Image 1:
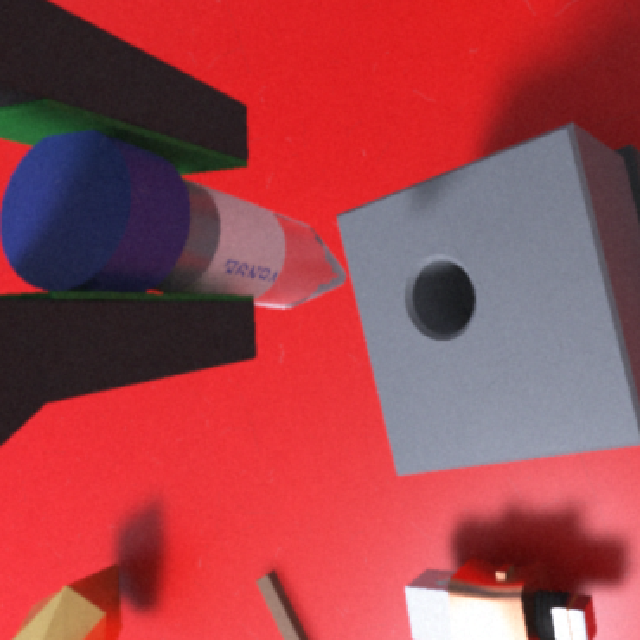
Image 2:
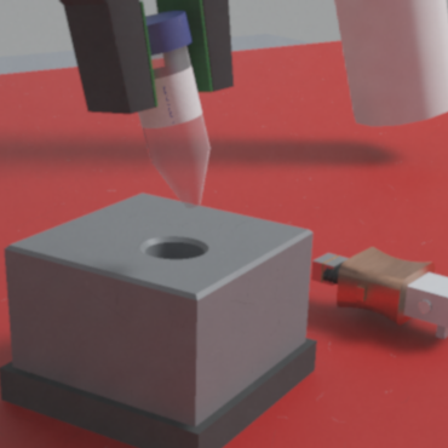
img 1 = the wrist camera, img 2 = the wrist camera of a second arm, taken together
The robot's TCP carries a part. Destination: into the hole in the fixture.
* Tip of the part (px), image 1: [337, 276]
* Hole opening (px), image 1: [439, 298]
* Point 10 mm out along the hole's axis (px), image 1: [411, 300]
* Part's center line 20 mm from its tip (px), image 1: [263, 258]
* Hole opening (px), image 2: [174, 247]
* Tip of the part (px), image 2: [193, 205]
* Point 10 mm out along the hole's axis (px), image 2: [174, 215]
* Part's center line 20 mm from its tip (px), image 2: [175, 135]
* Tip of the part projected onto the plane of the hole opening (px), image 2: [192, 263]
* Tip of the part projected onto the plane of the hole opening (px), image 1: [393, 275]
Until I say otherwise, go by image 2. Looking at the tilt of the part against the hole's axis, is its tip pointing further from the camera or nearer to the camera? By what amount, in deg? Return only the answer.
0.0°
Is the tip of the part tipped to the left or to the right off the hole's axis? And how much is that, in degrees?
Right, 14.2°
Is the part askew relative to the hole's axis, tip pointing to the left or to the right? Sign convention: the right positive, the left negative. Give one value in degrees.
14.2
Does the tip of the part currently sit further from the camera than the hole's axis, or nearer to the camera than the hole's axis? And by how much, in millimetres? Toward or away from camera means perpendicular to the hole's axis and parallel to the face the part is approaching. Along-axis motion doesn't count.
Nearer, 13.2 mm
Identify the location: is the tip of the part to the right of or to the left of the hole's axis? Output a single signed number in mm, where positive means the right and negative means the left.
5.1
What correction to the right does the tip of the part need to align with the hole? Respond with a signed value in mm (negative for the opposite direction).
-5.1
